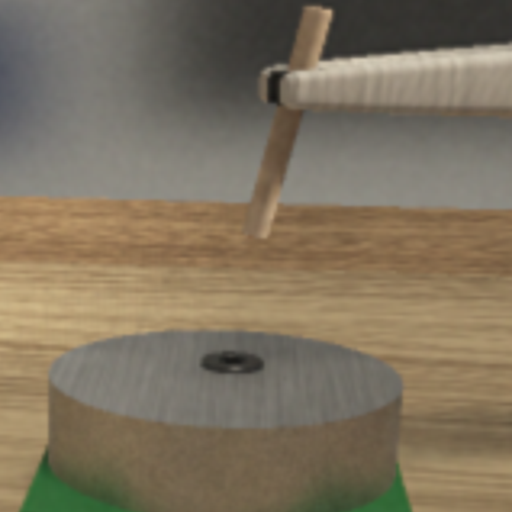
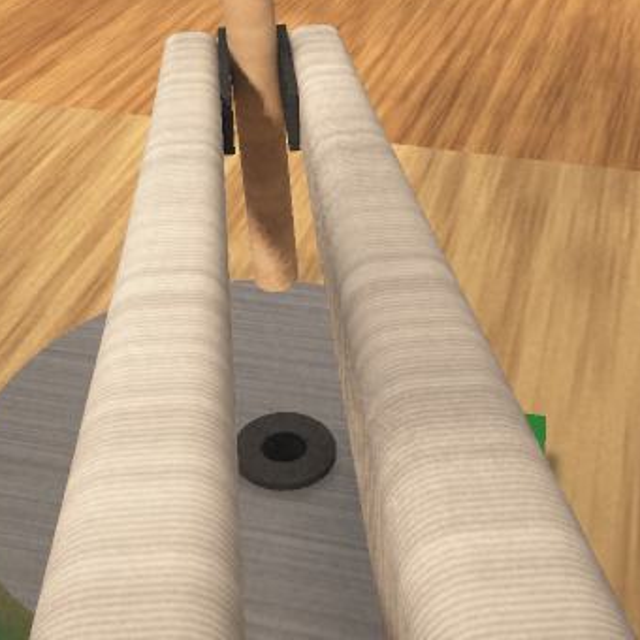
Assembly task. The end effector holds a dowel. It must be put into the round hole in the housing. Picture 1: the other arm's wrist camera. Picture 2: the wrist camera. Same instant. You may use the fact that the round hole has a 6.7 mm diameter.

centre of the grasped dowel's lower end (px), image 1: [254, 235]
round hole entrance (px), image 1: [232, 359]
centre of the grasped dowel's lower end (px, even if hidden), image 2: [276, 277]
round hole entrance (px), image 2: [284, 444]
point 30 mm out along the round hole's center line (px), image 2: [276, 267]
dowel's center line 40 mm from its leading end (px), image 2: [252, 39]
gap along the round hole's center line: 30.8 mm
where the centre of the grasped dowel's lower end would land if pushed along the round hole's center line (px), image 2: [284, 462]
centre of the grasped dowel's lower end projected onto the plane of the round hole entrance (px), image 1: [247, 358]
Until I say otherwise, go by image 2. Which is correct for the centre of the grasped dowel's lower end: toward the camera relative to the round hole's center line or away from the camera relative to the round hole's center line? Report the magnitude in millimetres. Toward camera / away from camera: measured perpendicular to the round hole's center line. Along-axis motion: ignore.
toward, 3.8 mm
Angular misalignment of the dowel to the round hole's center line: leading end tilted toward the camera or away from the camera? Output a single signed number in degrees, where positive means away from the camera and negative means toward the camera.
12
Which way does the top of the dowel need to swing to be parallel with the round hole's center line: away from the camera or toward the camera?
away
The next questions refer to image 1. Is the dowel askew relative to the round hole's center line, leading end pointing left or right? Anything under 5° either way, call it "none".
left
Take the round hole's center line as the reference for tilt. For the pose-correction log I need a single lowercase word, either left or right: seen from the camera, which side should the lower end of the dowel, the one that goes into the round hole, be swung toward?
right
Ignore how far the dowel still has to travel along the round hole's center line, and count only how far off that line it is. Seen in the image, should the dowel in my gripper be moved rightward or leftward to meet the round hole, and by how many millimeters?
Leftward, 3.7 mm
